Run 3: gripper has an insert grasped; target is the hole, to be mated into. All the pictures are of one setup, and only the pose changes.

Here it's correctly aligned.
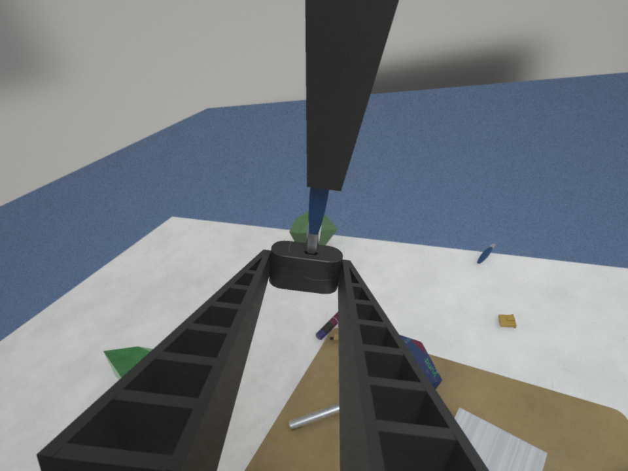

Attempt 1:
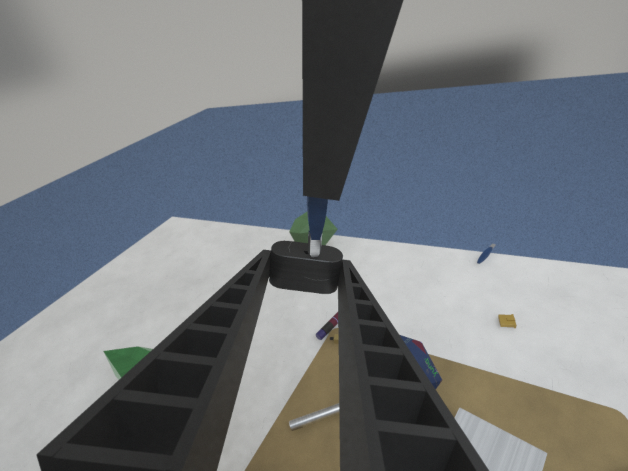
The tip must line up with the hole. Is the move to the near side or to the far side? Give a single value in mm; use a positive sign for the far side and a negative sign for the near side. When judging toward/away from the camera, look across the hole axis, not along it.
+2.9

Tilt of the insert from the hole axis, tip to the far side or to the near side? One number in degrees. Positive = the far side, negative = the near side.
+9.3
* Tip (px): (314, 256)
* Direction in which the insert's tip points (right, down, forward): [-0.03, 0.81, 0.59]

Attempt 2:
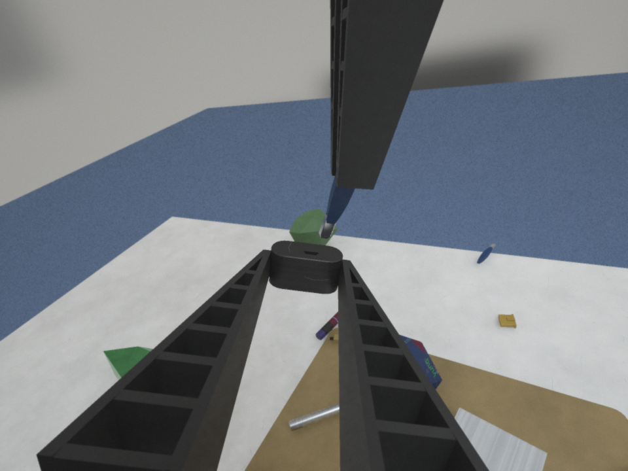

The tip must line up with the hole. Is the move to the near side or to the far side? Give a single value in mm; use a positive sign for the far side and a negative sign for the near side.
-3.8

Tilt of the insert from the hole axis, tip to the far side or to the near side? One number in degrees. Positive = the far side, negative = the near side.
+16.1
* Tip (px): (324, 237)
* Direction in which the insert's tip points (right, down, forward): [-0.24, 0.70, 0.68]

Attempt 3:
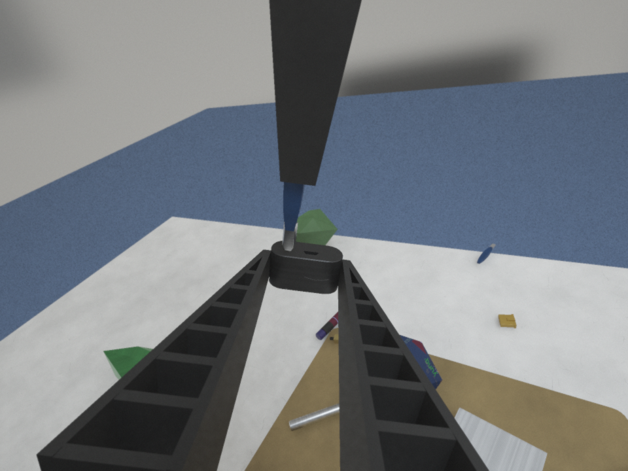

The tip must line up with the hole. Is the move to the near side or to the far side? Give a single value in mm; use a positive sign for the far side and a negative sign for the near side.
+3.2

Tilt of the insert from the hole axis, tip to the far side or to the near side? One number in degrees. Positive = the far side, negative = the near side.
0.0
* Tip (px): (288, 249)
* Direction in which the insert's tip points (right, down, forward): [-0.12, 0.88, 0.45]

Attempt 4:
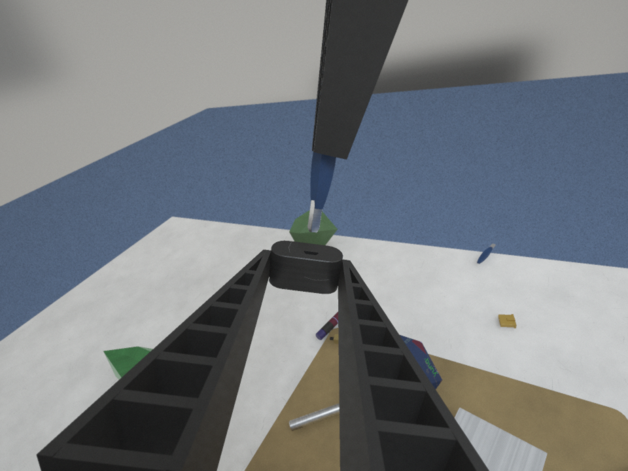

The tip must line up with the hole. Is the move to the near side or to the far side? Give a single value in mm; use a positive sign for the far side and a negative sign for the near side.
+2.3

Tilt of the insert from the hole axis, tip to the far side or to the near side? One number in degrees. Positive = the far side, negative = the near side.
-19.5
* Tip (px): (313, 232)
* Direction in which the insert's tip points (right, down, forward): [-0.14, 0.98, 0.13]

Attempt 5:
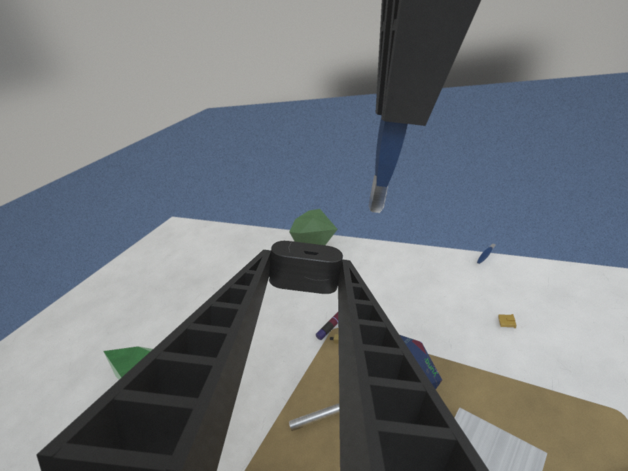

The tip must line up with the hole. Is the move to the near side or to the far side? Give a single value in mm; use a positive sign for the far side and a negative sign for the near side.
+14.3

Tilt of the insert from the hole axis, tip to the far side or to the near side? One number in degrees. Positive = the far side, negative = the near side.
-3.2
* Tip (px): (375, 211)
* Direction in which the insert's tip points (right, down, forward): [-0.12, 0.91, 0.40]
